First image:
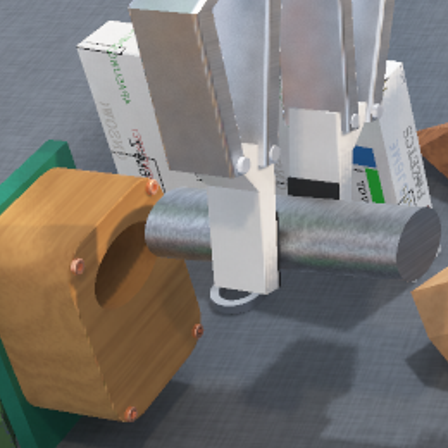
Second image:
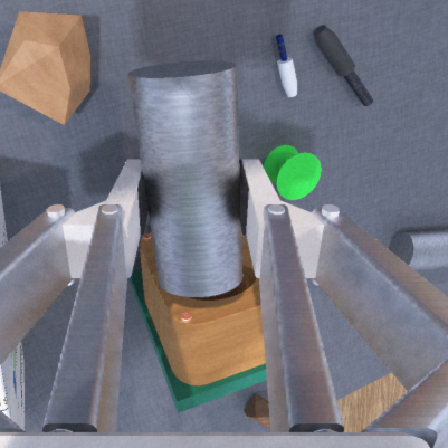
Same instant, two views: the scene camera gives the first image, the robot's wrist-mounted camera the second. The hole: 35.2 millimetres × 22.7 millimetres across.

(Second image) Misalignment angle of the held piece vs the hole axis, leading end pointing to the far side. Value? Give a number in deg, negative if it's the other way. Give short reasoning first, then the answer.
Leading end at (200, 278)
50 mm back along its center line: (190, 165)
If it were straight, that would be at (198, 164)
The difference has a component of 1.0 px to the near side
At about 1.21 px/mm, that's 1.0 / 1.21 = 0.8 mm
Its tail end leans asin(0.8 / 50) = 1° that way, so its leading end points to the far side
Final answer: 1

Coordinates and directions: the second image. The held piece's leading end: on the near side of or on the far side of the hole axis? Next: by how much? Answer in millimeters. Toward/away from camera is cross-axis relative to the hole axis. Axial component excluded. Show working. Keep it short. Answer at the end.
The second image: leading end at (200, 278), hole at (218, 280)
The first image: leading end at (174, 222), hole at (127, 264)
Let g be the gap along the axis, d the offset away from the second image's camera, and s the offset to the right in the second image
s ≈ -7.6 mm
In the second image it looks 0.7 mm out along the axis: 0.76 g + 0.65 d + 0.02 s = 0.7
In the first image it looks -15.2 mm across the axis (down is positive): 0.94 d + 0.33 s = -15.2
Solving: g = 12.7 mm, d = -13.5 mm
Final answer: near side, 13.5 mm

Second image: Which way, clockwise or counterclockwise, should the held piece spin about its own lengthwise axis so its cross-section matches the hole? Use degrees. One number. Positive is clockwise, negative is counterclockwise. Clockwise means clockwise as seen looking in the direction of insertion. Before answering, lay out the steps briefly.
Across its leading end, its midline runs from (159, 280) to (242, 275)
Matched to the hole, that would run from (161, 290) to (237, 266)
So it's rolled about 21° clockwise
Final answer: -21

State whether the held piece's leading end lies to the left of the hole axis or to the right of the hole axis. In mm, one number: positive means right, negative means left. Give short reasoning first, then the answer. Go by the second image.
Leading end at (200, 278), hole at (218, 280)
Gap along the axis ≈ 12.5 mm
Pushed straight in, it lands at (201, 302)
Its miss has a component of 17.9 px left
Scale that way ≈ 2.35 px/mm
Offset = 17.9 / 2.35 = 7.6 mm
Final answer: -7.6

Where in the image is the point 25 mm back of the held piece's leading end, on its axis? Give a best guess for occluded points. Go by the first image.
(245, 228)

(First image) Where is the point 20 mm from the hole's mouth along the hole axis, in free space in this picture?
(182, 272)

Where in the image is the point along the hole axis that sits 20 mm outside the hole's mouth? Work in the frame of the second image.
(218, 243)

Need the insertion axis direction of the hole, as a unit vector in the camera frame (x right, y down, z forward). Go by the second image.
[0.03, 0.90, 0.44]

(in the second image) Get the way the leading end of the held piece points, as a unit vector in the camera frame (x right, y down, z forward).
[0.08, 0.89, 0.45]

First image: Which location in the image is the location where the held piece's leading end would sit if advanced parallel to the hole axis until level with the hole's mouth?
(140, 217)
